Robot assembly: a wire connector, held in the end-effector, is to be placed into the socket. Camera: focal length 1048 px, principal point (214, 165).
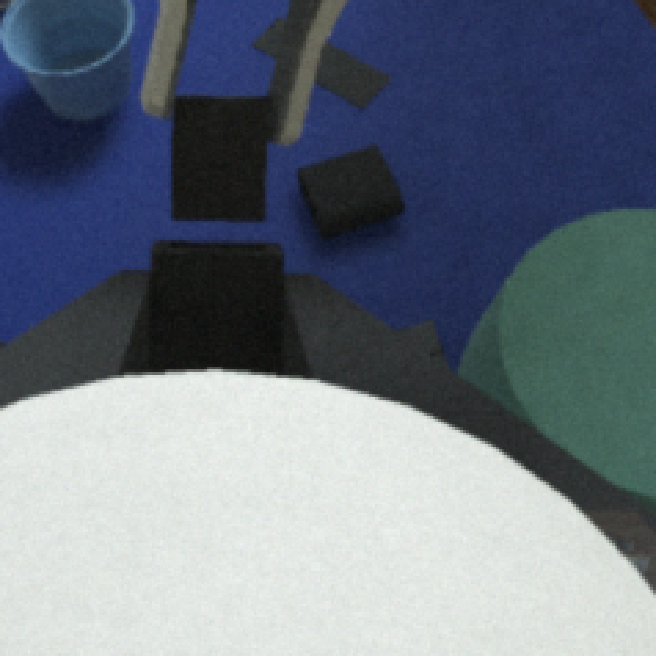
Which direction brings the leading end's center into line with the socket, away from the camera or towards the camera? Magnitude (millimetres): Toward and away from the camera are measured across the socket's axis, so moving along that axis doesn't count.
Hard to tell from this view: somewhere between 10 mm towards and 3 mm away. I'd look again from closer, or from another side.
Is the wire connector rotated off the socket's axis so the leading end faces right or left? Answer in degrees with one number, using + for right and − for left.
0
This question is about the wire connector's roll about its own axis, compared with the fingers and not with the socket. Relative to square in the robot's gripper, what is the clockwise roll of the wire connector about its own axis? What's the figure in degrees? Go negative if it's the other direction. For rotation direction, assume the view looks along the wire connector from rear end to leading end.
9
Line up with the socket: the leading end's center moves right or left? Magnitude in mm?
0 mm
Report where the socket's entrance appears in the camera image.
(217, 245)
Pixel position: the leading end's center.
(217, 219)
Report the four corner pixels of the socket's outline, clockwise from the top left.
(169, 242), (264, 244), (266, 249), (168, 247)
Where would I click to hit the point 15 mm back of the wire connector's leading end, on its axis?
(219, 136)
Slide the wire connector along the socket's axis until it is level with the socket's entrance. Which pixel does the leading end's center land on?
(217, 245)
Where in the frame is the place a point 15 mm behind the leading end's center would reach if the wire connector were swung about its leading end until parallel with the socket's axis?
(219, 136)
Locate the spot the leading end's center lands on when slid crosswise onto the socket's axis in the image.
(217, 219)
